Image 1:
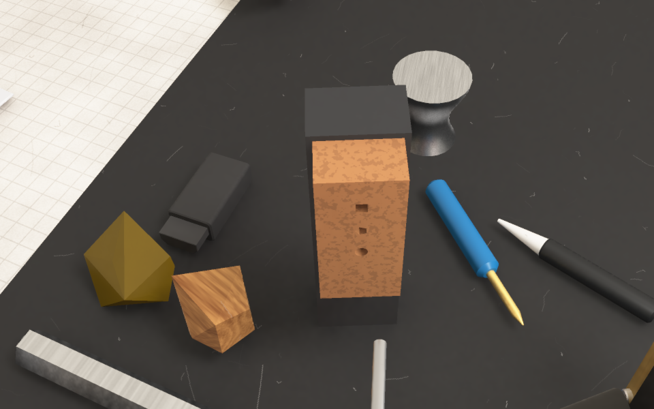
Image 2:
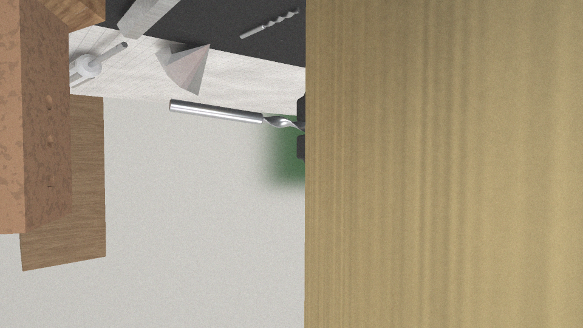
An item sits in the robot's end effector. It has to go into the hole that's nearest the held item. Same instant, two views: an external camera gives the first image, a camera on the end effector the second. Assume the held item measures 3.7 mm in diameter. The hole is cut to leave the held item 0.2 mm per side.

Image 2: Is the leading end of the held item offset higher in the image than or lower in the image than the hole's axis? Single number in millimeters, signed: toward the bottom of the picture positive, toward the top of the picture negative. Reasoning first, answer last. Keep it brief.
Leading end at [169, 104], hole at [49, 102]
Gap along the axis ≈ 31.5 mm
Pushed straight in, it lands at [42, 100]
Its miss has a component of 1.7 px toward the top of the picture
Scale that way ≈ 3.83 px/mm
Offset = 1.7 / 3.83 = 0.4 mm
Answer: -0.4
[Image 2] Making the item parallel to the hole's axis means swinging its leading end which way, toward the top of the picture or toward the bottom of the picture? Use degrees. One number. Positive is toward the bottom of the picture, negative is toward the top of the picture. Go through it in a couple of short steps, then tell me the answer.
Leading end at [169, 104]
30 mm back along its center line: [271, 120]
If it were straight, that would be at [274, 108]
The difference has a component of 12.6 px toward the bottom of the picture
At about 3.29 px/mm, that's 12.6 / 3.29 = 3.8 mm
Its back end leans asin(3.8 / 30) = 7° that way, so its leading end points toward the top of the picture
Answer: 7
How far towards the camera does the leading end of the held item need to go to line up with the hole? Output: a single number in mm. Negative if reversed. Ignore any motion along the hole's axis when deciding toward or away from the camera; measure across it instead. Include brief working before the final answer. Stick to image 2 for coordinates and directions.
Image 2: leading end at [169, 104], hole at [49, 102]
Image 1: leading end at [380, 342], hole at [361, 252]
Let g be the gap along the axis, d the offset away from image 2's camera, and s the offset downward in image 2
s ≈ -0.4 mm
In image 2 it looks 27.6 mm out along the axis: 0.92 g + 0.39 d = 27.6
In image 1 it looks 3.7 mm across the axis (right is positive): -1.0 d - 0.08 s = 3.7
Solving: g = 31.6 mm, d = -3.7 mm
Answer: -3.7
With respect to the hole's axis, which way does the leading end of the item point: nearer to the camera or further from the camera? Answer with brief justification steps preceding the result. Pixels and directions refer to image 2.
If it were straight, the item would be seen about 83° from end-on
It's seen about 88° from end-on
Its back end leans 88 - 83 = 5° further from the camera, so its leading end points nearer to the camera
Answer: Nearer
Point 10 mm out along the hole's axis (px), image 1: [362, 279]
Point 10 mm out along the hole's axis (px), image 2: [89, 103]
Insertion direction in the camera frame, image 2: [-0.97, 0.00, -0.22]
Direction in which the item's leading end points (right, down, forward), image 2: [-0.94, -0.11, -0.32]
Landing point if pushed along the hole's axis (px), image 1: [373, 251]
